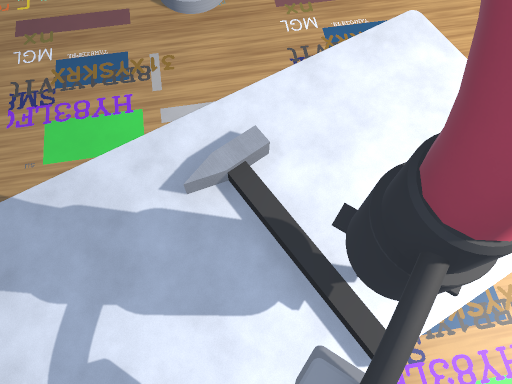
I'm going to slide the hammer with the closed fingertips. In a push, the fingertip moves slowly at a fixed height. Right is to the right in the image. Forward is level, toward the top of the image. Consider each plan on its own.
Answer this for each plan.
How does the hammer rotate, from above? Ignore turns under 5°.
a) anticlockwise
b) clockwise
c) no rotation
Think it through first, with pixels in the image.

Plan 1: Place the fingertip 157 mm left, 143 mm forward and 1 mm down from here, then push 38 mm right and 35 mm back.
Center of mass: (241, 170)
Path: (199, 137) to (234, 167)
The line of the push goes through the center of mass.
That leaves almost no lever to turn it.
Answer: c

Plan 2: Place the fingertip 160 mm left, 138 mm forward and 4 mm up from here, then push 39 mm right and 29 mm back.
Center of mass: (241, 170)
Path: (196, 138) to (233, 163)
Looking along the push, its line passes 1 mm left of the center of mass.
That leaves almost no lever to turn it.
Answer: c

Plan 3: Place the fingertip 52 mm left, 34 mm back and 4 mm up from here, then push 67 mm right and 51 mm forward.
Center of mass: (241, 170)
Path: (309, 311) to (379, 254)
Looking along the push, its line passes 145 mm right of the center of mass.
Pushing on the right turns it counterclockwise.
Answer: a

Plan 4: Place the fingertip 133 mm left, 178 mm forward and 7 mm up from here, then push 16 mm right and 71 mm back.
Center of mass: (241, 170)
Path: (223, 105) to (237, 164)
Looking along the push, its line passes 2 mm right of the center of mass.
That leaves almost no lever to turn it.
Answer: c
